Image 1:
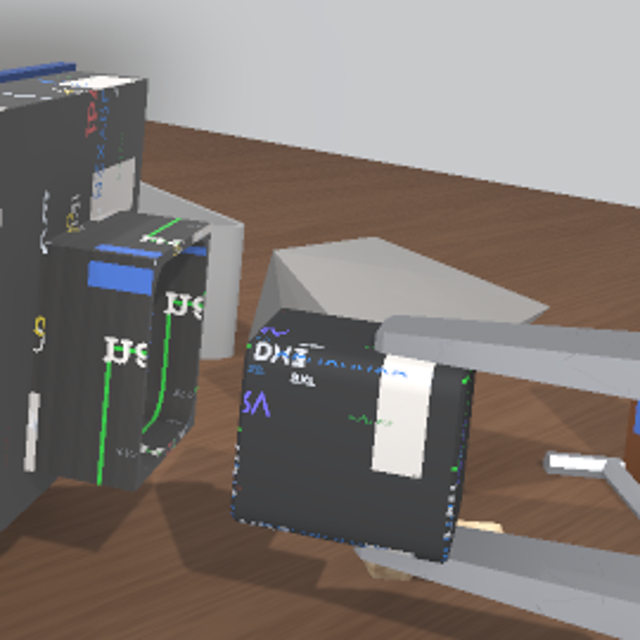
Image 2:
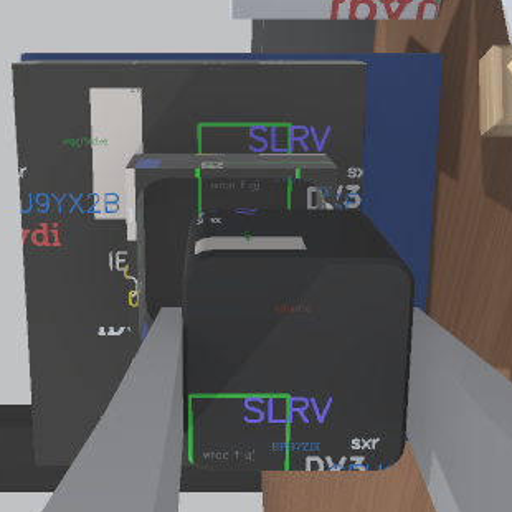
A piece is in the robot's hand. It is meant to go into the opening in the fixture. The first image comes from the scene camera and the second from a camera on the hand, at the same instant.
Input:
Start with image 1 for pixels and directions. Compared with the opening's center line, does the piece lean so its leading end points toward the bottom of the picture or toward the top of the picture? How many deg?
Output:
0.0°
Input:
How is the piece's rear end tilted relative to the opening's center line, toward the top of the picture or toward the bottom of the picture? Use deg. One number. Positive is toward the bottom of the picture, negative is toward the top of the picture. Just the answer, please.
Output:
0.0
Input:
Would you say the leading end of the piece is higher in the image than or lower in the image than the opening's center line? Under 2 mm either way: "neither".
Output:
Lower
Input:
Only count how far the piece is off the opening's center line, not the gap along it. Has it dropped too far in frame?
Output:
Yes
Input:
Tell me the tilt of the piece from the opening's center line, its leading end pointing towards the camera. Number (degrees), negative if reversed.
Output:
0.0
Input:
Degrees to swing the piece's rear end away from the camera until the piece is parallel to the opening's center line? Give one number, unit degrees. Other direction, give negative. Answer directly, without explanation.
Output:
0.0
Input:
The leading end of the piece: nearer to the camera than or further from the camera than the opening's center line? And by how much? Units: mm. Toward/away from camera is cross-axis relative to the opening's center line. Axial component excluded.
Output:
2 mm further
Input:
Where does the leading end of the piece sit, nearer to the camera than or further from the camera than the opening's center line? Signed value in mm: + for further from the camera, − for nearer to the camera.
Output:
+2
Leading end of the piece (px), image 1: (256, 409)
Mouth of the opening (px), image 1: (175, 349)
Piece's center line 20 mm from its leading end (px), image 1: (345, 425)
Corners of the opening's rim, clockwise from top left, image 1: (156, 268), (208, 233), (192, 418), (138, 477)
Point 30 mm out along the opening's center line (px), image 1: (305, 370)
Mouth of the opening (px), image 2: (231, 270)
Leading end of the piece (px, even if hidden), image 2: (279, 296)
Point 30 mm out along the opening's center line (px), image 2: (233, 306)
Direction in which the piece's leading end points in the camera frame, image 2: [0.00, -0.27, 0.96]
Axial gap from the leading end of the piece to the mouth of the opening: 20 mm
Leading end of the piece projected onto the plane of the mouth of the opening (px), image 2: (273, 273)
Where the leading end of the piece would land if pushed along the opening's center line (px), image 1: (171, 394)
